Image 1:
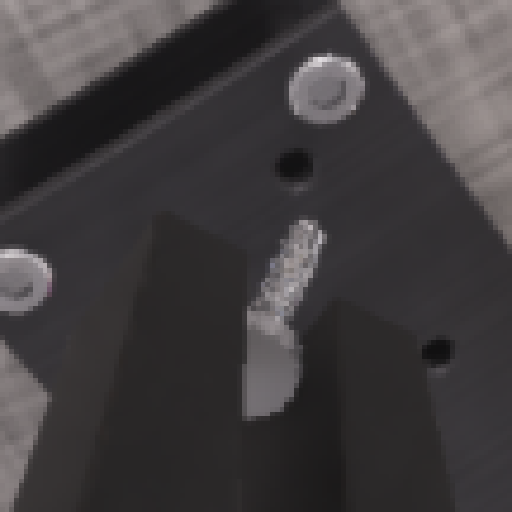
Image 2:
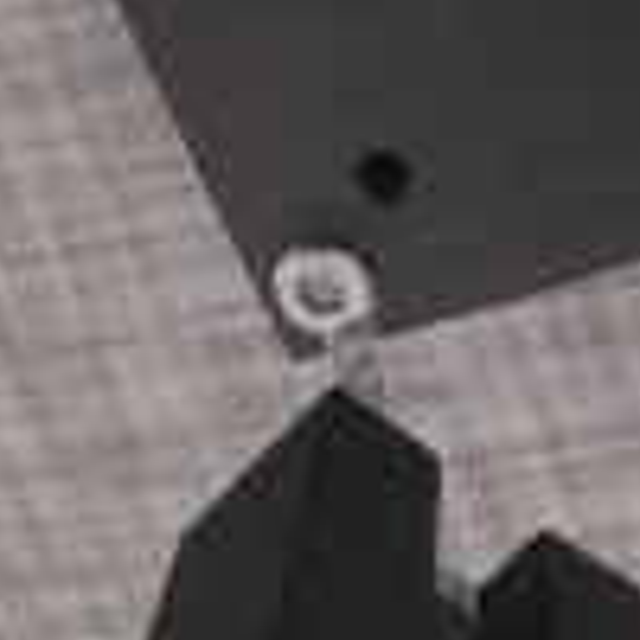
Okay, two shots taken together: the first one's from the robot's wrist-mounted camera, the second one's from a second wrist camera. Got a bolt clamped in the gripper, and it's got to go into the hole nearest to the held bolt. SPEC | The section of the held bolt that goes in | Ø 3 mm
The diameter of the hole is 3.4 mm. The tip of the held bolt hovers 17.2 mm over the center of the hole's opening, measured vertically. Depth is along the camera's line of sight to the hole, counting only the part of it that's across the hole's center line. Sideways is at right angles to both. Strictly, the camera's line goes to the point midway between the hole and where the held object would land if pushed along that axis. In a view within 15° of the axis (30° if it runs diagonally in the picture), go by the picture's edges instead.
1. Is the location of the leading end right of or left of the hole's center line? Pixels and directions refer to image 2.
Right

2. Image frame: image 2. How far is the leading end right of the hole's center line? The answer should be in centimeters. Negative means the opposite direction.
+0.30

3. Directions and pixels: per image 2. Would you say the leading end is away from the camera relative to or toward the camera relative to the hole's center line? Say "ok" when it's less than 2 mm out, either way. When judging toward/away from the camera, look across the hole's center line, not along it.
ok

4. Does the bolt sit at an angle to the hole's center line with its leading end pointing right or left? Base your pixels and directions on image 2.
Left
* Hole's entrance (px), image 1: (296, 171)
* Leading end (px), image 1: (306, 236)
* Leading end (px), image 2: (352, 337)
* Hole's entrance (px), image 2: (380, 179)
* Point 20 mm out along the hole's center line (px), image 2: (303, 316)
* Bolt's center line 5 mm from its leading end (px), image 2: (361, 389)
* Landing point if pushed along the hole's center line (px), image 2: (412, 217)
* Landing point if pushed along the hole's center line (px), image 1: (269, 150)

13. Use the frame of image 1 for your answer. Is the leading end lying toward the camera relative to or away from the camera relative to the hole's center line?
Toward

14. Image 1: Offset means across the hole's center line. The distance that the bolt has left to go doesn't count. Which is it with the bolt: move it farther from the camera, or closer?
Move it farther from the camera, 3.0 mm.

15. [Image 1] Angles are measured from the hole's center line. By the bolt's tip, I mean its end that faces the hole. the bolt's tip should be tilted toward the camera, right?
yes

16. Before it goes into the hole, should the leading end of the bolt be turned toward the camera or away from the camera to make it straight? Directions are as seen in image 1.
toward
